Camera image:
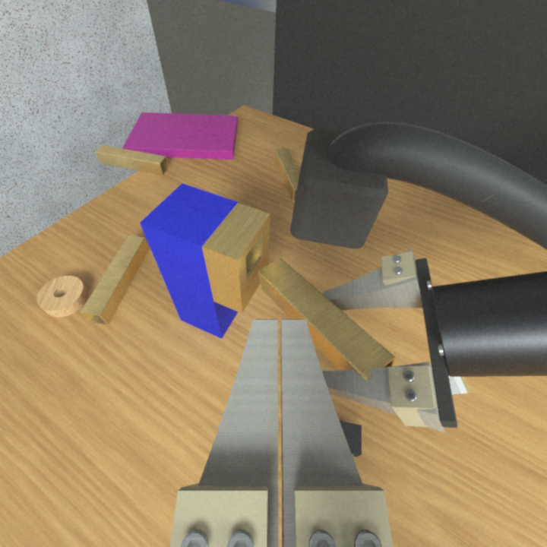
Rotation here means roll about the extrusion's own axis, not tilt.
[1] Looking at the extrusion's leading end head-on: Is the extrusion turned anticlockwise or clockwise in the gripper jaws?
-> anticlockwise
